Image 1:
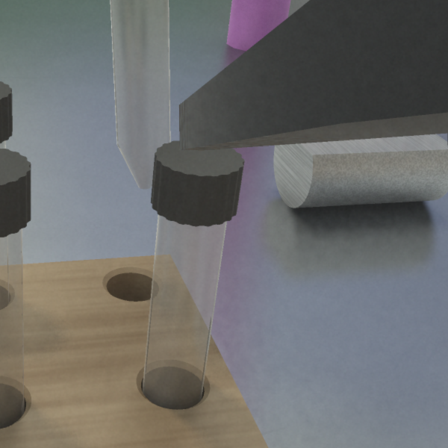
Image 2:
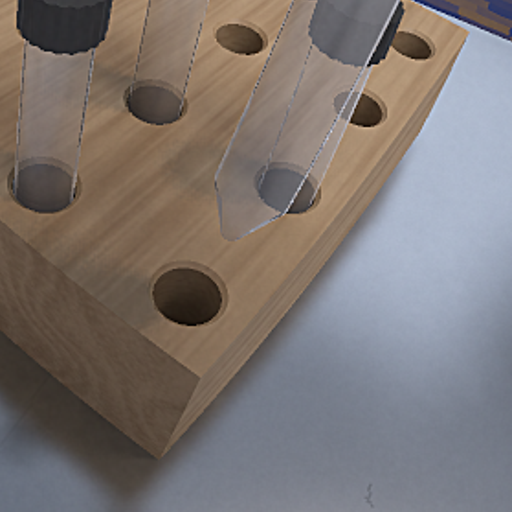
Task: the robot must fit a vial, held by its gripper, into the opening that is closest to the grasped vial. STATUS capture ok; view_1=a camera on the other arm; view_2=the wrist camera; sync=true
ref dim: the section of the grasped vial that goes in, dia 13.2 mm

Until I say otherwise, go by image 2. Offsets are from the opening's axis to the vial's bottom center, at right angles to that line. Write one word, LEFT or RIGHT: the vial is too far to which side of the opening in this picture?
RIGHT
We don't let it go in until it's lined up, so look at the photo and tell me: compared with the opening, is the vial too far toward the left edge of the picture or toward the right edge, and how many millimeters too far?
Toward the right edge, 3.2 mm
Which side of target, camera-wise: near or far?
Near.
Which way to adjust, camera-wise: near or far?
Far.
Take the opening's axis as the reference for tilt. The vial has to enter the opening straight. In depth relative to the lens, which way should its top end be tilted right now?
Toward the lens
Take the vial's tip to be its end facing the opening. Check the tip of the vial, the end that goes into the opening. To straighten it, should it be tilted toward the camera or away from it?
Away from it
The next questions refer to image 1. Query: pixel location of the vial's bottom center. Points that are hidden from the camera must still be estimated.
(145, 186)
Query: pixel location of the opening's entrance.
(133, 283)
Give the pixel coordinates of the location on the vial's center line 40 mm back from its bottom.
(140, 27)
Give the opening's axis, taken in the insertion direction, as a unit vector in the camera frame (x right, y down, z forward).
[-0.05, 0.87, 0.49]
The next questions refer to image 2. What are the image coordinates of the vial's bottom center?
(229, 233)
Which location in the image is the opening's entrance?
(188, 293)
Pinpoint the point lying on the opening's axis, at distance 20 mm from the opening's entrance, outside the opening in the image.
(209, 234)
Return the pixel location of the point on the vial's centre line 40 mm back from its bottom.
(319, 55)
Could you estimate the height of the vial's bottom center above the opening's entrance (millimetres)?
26.6 mm
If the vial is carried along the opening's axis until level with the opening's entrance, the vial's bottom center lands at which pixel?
(198, 312)
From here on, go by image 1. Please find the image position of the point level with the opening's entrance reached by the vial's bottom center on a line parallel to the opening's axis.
(138, 274)
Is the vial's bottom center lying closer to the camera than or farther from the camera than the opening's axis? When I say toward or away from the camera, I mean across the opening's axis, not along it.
Farther
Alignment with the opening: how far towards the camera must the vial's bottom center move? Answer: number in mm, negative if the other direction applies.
+4.7
